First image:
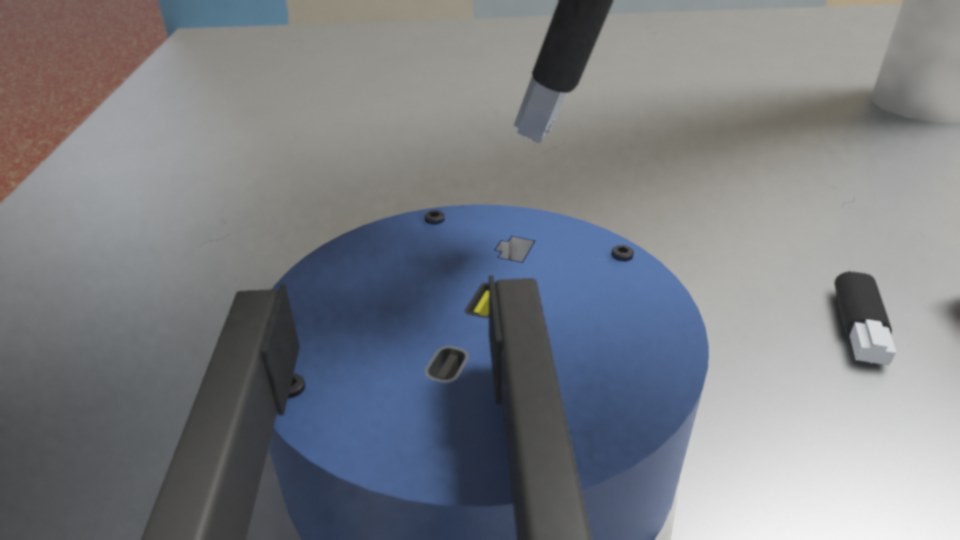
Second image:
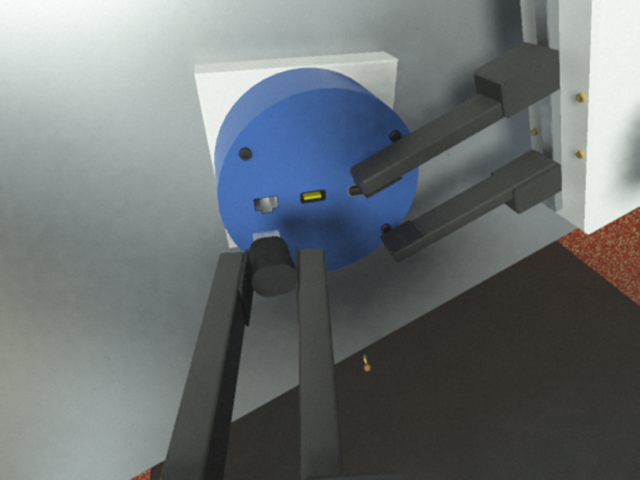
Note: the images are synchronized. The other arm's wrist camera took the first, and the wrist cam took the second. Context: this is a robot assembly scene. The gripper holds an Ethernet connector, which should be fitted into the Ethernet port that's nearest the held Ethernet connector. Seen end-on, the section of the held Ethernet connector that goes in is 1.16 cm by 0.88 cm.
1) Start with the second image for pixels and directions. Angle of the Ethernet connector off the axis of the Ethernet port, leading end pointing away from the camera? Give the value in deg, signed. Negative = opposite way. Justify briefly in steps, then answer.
If it were straight, the Ethernet connector would be seen about 36° from end-on
It's seen about 18° from end-on
Its rear end leans 36 - 18 = 18° towards the camera, so its leading end points away from the camera
=> +18
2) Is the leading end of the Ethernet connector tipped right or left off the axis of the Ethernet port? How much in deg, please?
right, 1 deg
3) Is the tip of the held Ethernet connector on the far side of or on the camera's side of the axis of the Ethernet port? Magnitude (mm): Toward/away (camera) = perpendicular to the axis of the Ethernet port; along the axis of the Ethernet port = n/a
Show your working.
The second image: leading end at (266, 238), Ethernet port at (266, 203)
The first image: leading end at (534, 131), Ethernet port at (516, 249)
Let g be the gap along the axis, d the offset away from the second image's camera, and s the offset to the right in the second image
s ≈ -4.4 mm
In the second image it looks 15.6 mm out along the axis: 0.52 g + 0.86 d + 0.02 s = 15.6
In the first image it looks 31.7 mm out along the axis: 0.84 g + 0.1 d - 0.54 s = 31.7
Solving: g = 35.3 mm, d = -3.1 mm
=> camera's side, 3.1 mm
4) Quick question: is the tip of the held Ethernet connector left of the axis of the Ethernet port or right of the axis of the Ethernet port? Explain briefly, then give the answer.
Leading end at (266, 238), Ethernet port at (266, 203)
Gap along the axis ≈ 35.3 mm
Pushed straight in, it lands at (256, 200)
Its miss has a component of 8.3 px left
Scale that way ≈ 1.88 px/mm
Offset = 8.3 / 1.88 = 4.4 mm
=> left
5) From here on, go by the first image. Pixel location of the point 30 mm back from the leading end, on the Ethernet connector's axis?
(577, 22)
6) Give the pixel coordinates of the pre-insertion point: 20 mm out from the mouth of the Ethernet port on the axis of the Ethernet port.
(518, 188)
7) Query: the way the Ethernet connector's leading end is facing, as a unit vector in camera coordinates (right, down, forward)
[-0.30, 0.75, 0.60]
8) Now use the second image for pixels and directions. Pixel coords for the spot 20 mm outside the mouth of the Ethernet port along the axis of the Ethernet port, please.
(272, 223)
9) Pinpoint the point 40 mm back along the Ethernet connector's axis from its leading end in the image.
(273, 271)
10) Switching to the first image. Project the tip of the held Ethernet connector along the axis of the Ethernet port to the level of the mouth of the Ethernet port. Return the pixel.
(529, 242)
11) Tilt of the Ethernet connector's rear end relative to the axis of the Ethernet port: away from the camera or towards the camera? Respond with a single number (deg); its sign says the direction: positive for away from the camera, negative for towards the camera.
-2
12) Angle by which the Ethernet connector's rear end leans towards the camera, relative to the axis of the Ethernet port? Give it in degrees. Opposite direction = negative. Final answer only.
+2
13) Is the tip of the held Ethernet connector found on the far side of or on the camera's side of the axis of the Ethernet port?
far side
